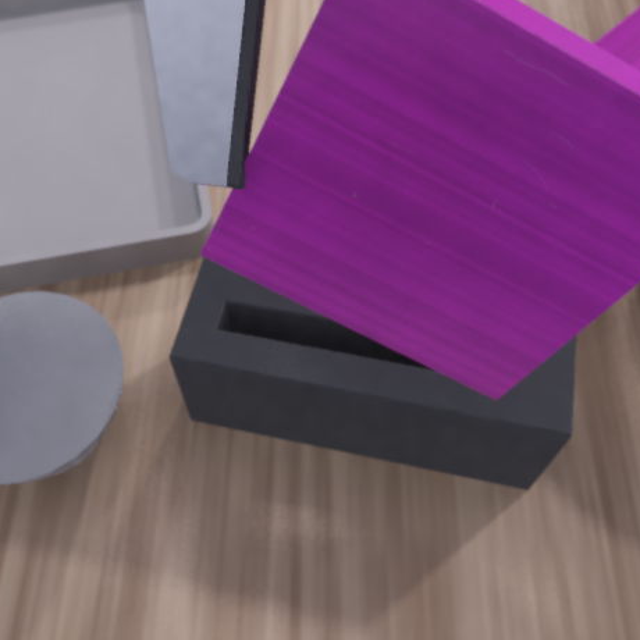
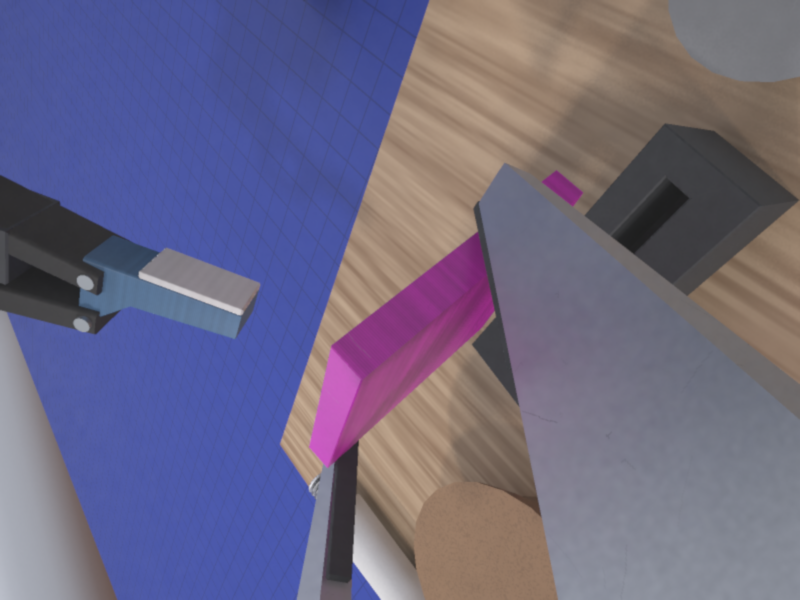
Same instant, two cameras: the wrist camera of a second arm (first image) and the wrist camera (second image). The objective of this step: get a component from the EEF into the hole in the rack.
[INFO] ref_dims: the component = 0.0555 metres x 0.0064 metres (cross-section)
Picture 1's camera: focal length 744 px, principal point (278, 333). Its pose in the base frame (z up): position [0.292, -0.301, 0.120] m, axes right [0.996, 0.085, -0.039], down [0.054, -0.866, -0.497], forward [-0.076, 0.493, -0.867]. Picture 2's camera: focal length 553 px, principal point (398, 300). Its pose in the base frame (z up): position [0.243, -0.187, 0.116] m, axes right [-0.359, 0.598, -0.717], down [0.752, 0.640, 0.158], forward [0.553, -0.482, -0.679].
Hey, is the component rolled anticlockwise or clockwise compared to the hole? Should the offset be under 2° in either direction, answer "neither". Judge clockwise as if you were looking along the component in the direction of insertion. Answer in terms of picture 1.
clockwise
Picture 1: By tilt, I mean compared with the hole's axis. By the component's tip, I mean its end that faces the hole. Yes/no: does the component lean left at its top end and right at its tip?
no
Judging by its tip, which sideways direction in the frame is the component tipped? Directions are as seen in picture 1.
Left
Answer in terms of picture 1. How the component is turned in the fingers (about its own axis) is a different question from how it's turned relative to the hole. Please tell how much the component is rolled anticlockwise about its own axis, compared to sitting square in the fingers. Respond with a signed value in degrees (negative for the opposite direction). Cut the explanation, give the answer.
-3
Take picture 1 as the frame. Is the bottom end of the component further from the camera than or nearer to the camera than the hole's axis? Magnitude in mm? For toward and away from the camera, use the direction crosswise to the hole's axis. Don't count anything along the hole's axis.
nearer, 9 mm
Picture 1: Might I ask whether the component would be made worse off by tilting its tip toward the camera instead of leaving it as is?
Yes
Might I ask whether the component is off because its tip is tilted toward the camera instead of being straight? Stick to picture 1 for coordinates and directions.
Yes
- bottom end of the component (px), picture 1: (355, 317)
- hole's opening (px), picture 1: (355, 339)
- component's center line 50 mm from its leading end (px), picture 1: (551, 73)
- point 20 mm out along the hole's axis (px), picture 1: (361, 283)
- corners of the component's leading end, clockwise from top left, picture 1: (211, 230), (497, 373), (495, 400), (199, 255)
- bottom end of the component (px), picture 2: (513, 263)
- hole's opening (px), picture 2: (590, 276)
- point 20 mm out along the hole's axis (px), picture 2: (546, 288)
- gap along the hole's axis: 23 mm
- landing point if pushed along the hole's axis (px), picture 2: (565, 252)
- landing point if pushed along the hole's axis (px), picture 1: (349, 378)
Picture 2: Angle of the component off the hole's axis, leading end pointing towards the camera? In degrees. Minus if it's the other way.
13
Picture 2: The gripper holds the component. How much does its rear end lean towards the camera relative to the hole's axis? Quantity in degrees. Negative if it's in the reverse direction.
-13
